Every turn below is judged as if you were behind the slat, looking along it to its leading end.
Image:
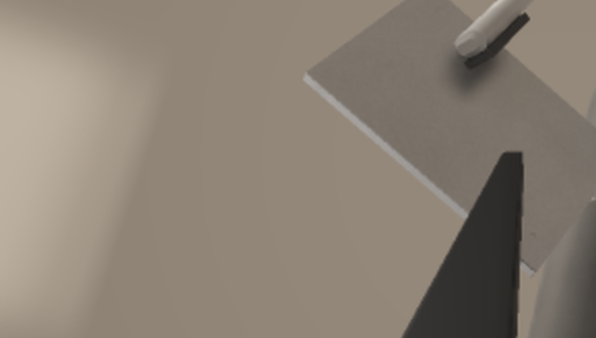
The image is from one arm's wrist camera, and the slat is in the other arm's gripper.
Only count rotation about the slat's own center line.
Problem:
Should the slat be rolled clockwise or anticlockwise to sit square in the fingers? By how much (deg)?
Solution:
18° anticlockwise

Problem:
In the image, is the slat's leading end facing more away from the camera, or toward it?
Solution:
toward
